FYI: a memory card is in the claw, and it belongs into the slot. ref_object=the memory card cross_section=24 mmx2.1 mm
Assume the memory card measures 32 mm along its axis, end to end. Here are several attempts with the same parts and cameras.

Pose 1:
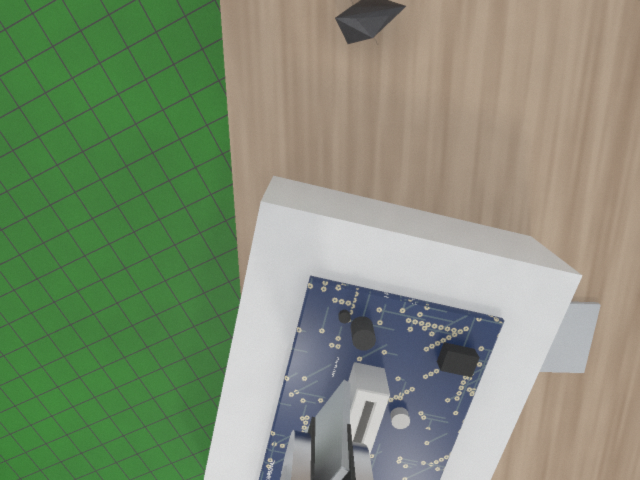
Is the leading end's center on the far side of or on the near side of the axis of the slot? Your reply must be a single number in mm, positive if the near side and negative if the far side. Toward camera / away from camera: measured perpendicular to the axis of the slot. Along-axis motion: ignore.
+11.9
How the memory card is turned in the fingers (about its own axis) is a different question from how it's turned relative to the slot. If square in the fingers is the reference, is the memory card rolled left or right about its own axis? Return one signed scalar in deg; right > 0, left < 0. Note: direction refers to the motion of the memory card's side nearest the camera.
+18.5
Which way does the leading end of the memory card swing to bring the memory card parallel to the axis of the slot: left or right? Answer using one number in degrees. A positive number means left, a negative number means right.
+3.6
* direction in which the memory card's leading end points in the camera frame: [0.06, -0.32, 0.94]

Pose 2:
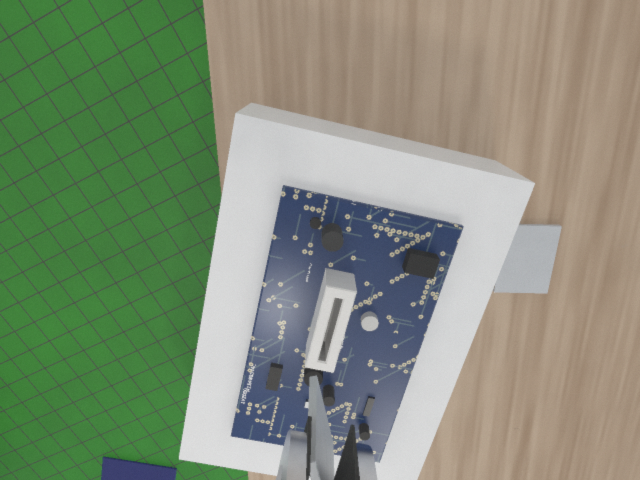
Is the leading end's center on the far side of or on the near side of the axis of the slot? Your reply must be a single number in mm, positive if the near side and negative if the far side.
-11.3
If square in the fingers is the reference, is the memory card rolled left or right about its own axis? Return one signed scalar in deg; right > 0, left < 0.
-25.2
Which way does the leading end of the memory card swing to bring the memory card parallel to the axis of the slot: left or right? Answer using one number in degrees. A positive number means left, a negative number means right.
+0.3
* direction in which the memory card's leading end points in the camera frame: [0.00, -0.32, 0.95]
